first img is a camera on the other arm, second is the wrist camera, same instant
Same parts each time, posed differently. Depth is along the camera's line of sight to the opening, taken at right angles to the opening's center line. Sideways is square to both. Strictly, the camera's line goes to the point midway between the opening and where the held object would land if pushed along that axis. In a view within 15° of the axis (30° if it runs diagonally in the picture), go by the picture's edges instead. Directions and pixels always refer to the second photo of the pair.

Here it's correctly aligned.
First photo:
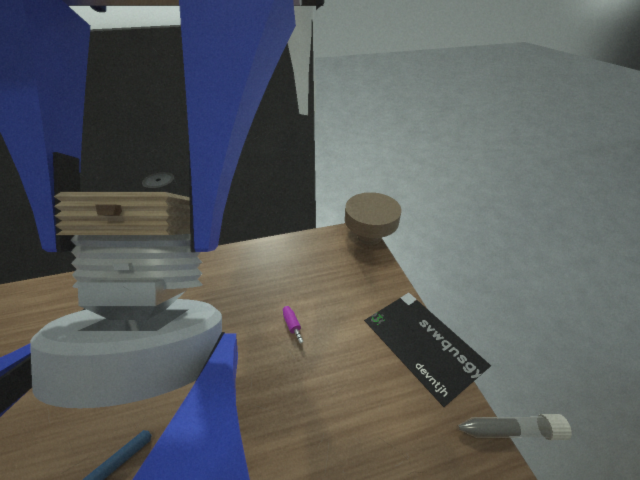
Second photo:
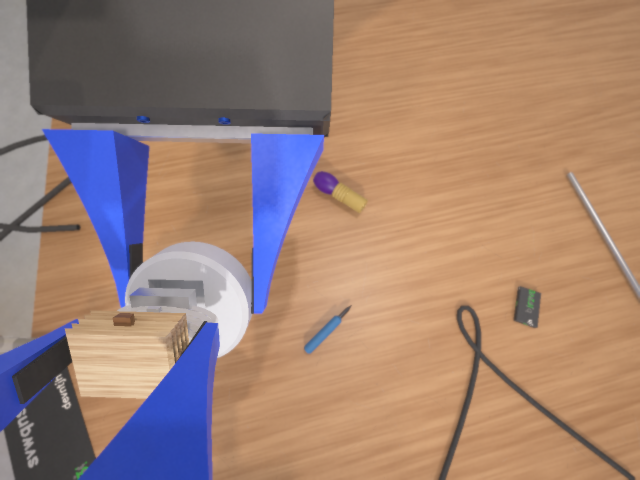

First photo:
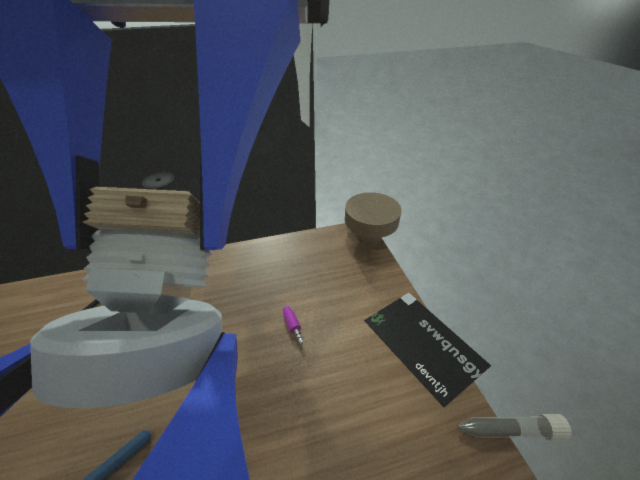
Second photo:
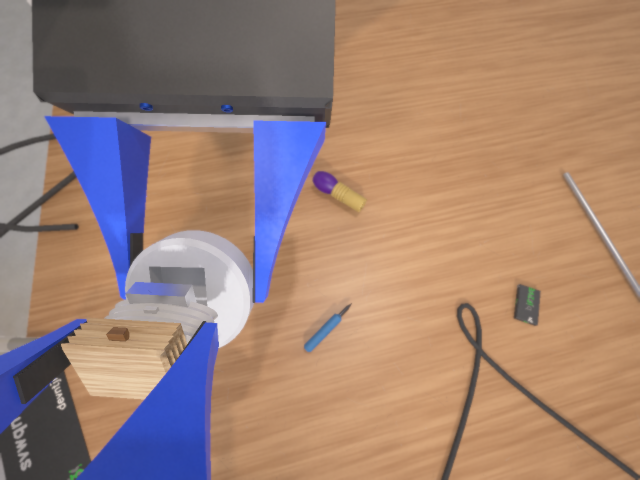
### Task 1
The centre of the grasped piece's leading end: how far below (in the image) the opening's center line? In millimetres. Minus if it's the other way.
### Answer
0.1
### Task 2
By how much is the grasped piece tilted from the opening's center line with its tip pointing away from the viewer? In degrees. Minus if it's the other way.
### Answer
-14
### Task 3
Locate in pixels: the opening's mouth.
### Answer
[179, 292]

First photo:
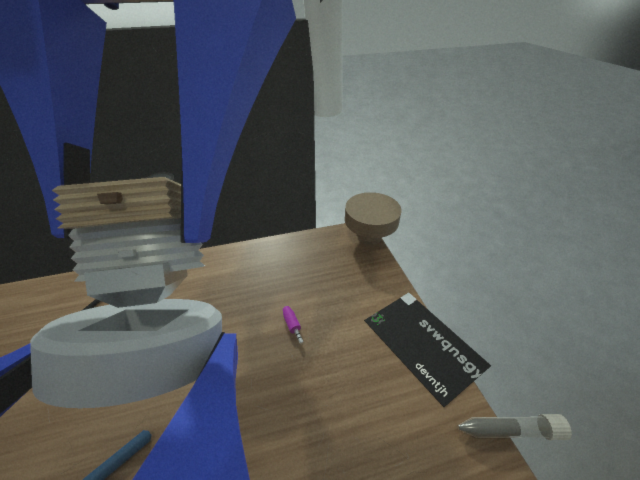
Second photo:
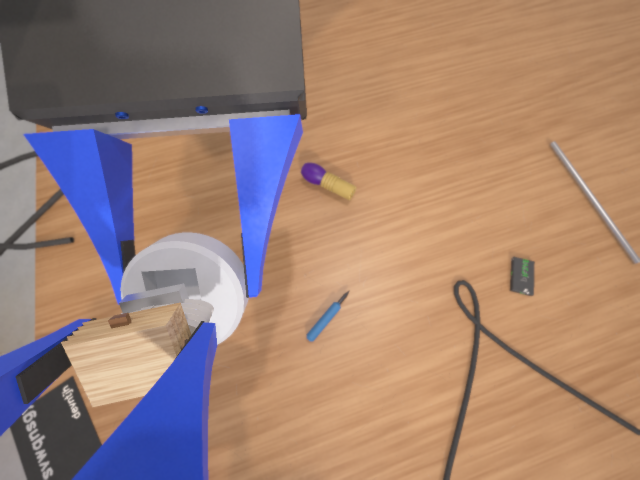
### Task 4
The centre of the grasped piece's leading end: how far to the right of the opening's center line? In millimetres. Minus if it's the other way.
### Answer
2.1
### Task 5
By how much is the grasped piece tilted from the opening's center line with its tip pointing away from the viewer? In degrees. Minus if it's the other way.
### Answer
4
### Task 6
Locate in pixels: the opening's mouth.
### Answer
[173, 294]
